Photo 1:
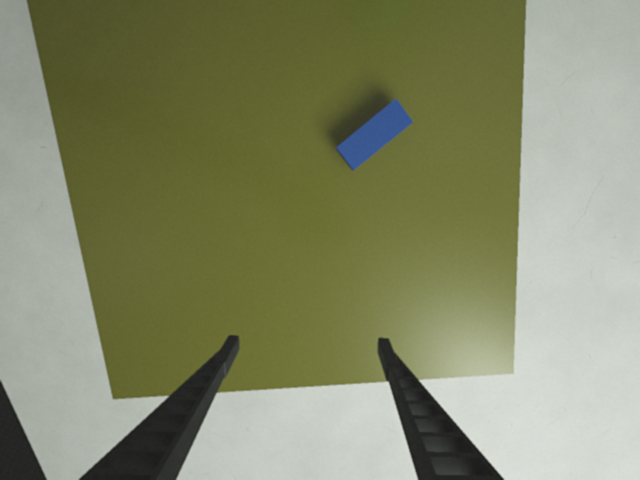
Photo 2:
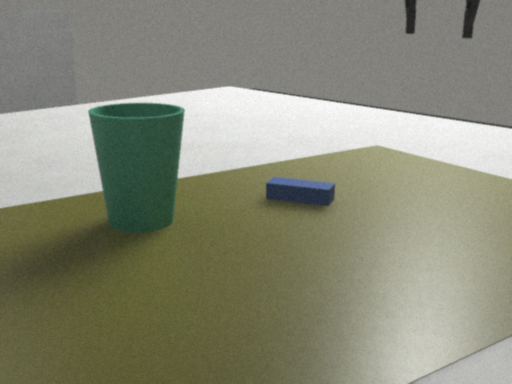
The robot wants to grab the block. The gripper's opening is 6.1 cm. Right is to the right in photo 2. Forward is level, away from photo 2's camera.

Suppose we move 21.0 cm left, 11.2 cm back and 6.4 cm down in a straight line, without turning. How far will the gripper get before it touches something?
About 22.0 cm
